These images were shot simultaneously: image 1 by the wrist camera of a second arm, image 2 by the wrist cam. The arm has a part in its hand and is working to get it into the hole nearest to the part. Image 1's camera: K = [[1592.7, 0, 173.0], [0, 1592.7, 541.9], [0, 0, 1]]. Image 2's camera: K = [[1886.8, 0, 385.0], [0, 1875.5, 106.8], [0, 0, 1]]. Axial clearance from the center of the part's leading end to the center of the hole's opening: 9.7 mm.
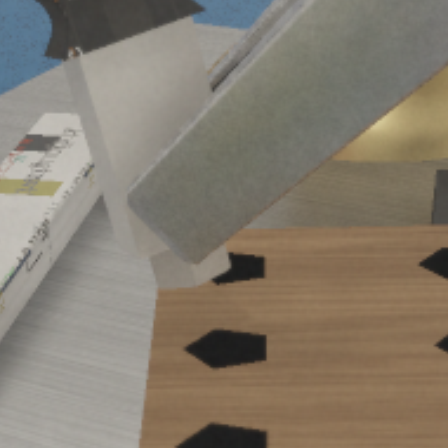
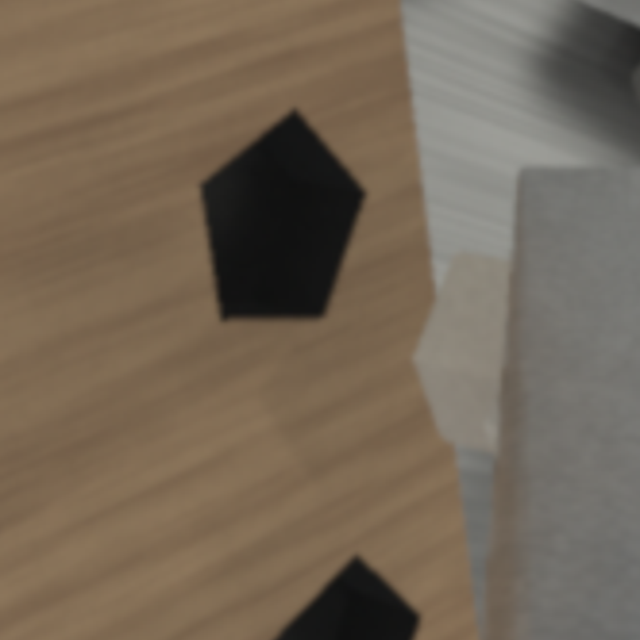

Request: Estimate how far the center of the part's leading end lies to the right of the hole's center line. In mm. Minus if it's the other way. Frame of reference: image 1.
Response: -6
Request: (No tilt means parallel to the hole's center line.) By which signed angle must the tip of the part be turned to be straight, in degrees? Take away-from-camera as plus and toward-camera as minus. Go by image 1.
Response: +7.3°
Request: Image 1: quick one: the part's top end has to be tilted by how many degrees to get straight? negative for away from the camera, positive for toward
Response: +7.3°
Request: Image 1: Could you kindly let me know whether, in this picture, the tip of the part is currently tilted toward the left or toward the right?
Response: The tip is tilted toward the right.
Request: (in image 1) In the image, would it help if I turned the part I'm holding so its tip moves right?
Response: No
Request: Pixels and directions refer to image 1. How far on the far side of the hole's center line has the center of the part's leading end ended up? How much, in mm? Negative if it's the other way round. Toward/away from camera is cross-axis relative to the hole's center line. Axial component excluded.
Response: 9
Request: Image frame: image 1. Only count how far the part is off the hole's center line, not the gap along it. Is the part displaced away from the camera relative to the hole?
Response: Yes
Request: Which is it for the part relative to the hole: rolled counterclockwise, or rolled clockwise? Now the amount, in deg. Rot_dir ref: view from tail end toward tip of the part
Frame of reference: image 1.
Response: 25.3° counterclockwise
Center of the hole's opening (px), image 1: (228, 348)
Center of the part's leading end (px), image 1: (194, 275)
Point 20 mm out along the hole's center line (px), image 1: (226, 240)
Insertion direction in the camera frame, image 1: [0.04, 0.83, 0.56]
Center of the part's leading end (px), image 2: (460, 339)
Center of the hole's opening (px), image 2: (283, 224)
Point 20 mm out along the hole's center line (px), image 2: (503, 265)
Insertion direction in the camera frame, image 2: [-0.70, -0.08, 0.71]
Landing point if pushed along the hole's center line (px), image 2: (361, 316)
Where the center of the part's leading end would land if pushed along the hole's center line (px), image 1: (195, 326)
